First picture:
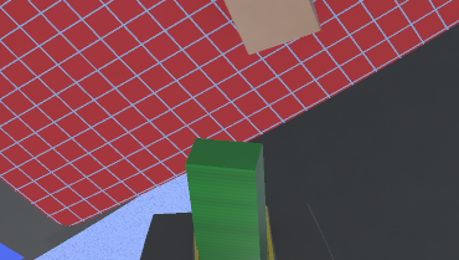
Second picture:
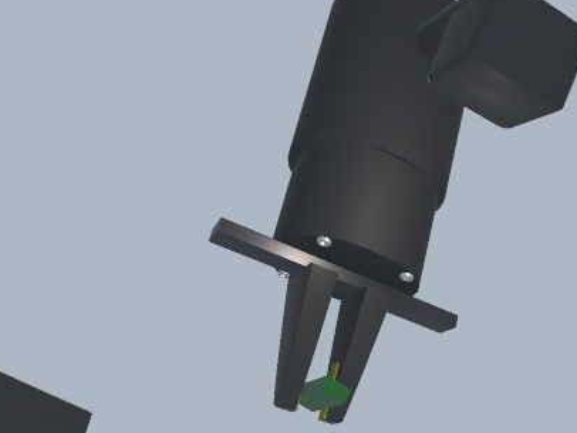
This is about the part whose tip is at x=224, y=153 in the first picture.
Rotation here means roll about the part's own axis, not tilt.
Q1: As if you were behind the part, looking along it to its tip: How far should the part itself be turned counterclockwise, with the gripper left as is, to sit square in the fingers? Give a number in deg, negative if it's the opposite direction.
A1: -15.0
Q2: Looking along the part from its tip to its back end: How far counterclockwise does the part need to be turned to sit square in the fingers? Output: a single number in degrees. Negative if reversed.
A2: 15.0
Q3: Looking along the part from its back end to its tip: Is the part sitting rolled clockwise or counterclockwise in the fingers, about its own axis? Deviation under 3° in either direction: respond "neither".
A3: counterclockwise
